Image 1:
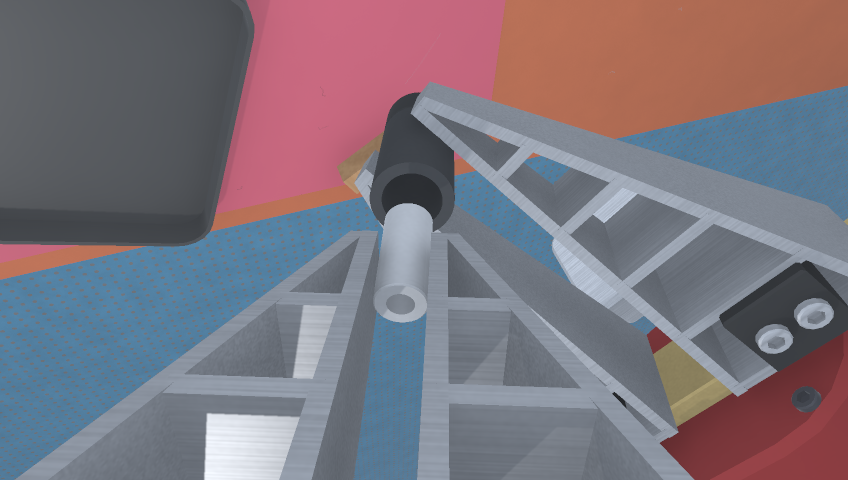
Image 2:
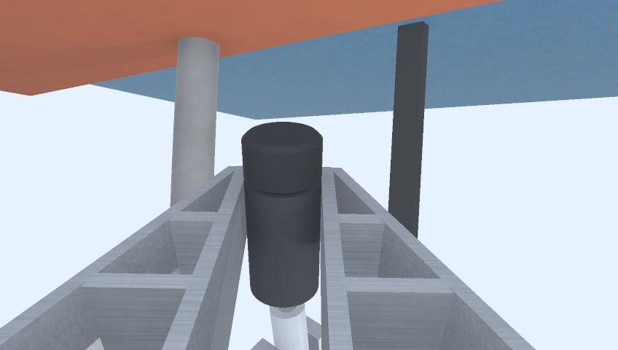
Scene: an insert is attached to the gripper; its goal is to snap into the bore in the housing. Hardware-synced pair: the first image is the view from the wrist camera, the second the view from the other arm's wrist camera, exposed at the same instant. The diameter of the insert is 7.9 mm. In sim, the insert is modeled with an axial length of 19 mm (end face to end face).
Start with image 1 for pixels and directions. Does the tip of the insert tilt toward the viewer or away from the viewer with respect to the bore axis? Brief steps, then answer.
If it were straight, the insert would be seen about 32° from end-on
It's seen about 38° from end-on
Its back end leans 38 - 32 = 6° away from the viewer, so its tip points toward the viewer
Final answer: toward

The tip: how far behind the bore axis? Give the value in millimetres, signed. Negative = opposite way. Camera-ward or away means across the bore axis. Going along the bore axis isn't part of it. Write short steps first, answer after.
Image 1: tip at [408, 222], bore at [412, 200]
Image 2: tip at [287, 306], bore at [284, 283]
Let g be the gap along the axis, d the offset away from image 1's camera, and s the offset to the right in image 1
s ≈ -0.2 mm
In image 1 it looks 3.6 mm out along the axis: 0.5 g + 0.87 d = 3.6
In image 2 it looks 5.0 mm out along the axis: 0.76 g + 0.38 d + 0.52 s = 5.0
Solving: g = 6.5 mm, d = 0.4 mm
Final answer: 0.4

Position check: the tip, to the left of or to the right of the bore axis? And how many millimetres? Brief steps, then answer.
Tip at [408, 222], bore at [412, 200]
Gap along the axis ≈ 6.4 mm
Pushed straight in, it lands at [410, 203]
Its miss has a component of 0.9 px to the left
Scale that way ≈ 5.76 px/mm
Offset = 0.9 / 5.76 = 0.2 mm
Final answer: left, 0.2 mm

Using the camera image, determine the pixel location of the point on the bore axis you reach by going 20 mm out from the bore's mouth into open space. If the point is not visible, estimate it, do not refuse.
[404, 269]

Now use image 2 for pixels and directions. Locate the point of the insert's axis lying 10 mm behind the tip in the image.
[291, 340]

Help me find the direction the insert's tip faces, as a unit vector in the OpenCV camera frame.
[-0.08, -0.92, -0.39]

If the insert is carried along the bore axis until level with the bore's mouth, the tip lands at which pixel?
[286, 283]

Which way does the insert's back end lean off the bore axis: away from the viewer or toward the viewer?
toward

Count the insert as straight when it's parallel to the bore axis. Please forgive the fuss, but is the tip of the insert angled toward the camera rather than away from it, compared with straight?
No
